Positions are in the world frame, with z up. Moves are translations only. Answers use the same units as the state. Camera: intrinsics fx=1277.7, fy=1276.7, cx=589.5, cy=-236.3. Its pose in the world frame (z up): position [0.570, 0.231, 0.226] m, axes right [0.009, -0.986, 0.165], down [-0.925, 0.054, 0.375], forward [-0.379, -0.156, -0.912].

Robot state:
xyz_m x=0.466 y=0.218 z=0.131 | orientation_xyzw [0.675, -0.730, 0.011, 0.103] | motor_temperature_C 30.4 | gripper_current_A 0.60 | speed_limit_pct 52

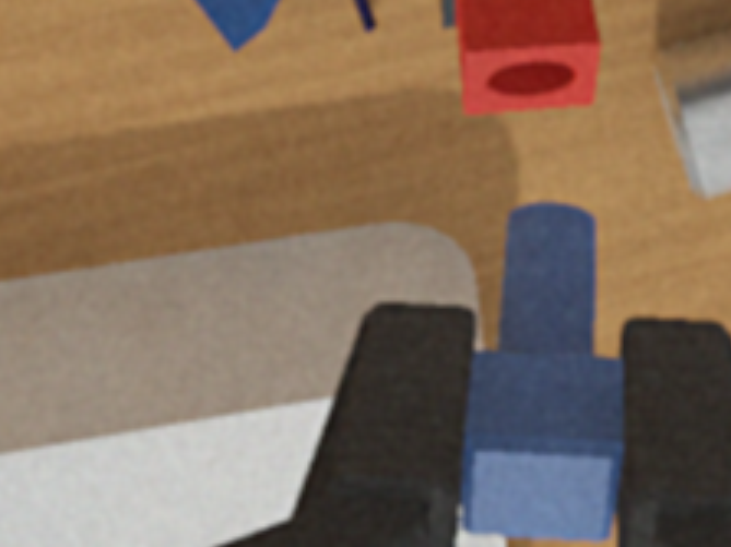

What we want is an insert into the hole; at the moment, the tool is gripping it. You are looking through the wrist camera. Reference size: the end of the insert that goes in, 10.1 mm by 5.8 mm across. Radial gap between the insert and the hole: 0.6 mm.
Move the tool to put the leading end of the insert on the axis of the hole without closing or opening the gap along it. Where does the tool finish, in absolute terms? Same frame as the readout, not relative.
x=0.464 y=0.218 z=0.131
